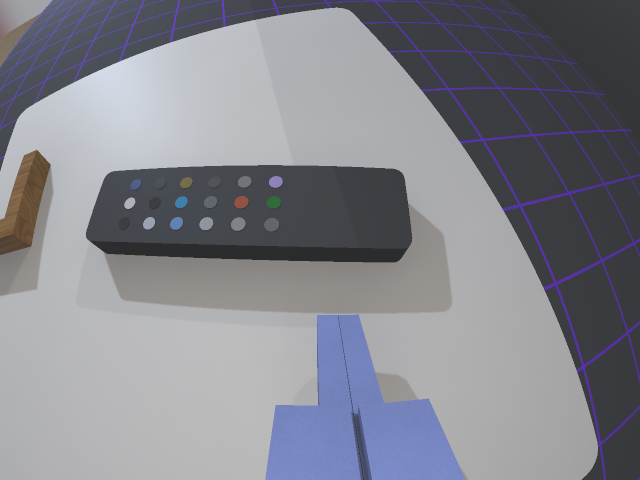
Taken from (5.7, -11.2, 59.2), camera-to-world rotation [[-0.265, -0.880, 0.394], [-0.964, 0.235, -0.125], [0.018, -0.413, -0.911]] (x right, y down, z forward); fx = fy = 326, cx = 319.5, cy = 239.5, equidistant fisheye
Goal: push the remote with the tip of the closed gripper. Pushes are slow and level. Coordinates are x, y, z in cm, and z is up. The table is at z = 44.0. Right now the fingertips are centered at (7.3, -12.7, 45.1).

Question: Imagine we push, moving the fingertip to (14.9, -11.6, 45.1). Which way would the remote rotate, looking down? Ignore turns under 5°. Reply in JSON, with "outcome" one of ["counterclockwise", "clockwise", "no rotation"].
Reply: {"outcome": "counterclockwise"}
